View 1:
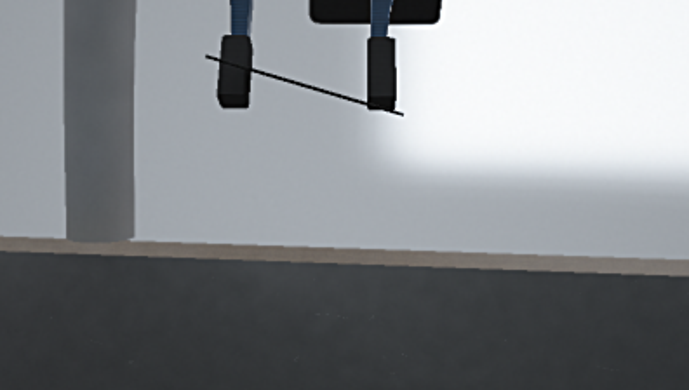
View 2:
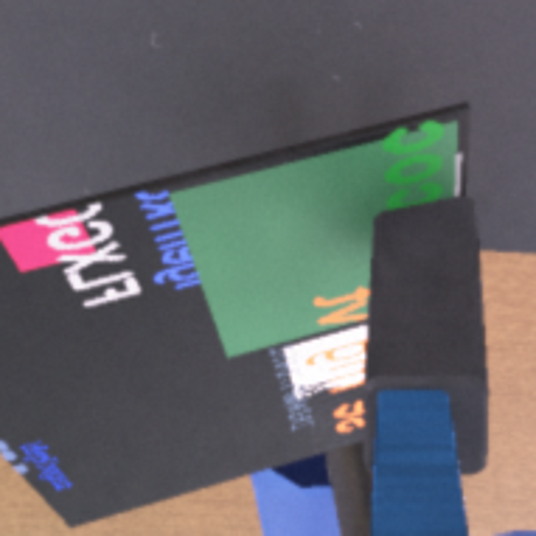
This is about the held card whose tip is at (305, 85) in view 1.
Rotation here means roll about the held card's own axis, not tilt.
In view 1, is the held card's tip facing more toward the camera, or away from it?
Toward

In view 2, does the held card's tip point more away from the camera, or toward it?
Away

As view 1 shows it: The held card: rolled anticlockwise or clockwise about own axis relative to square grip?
Clockwise

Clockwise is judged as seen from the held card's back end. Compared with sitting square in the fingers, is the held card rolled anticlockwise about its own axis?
Yes
